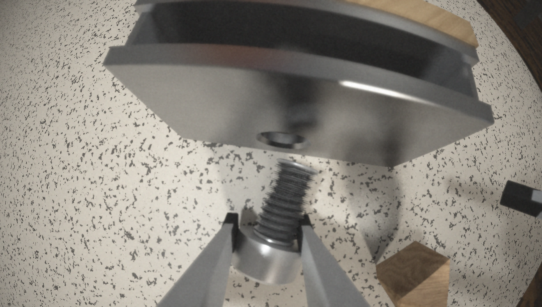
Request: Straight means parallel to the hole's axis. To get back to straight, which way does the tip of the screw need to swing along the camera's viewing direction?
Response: Away from the camera
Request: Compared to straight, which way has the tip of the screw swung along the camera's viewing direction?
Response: Toward the camera
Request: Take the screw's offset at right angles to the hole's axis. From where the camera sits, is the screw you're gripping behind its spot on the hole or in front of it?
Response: Behind
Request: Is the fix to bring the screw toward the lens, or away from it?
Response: Toward the lens, 2.4 mm.
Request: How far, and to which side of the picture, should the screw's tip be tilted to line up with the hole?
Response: 11° to the left
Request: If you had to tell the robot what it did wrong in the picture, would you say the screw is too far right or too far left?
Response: I'd say it's too far right.
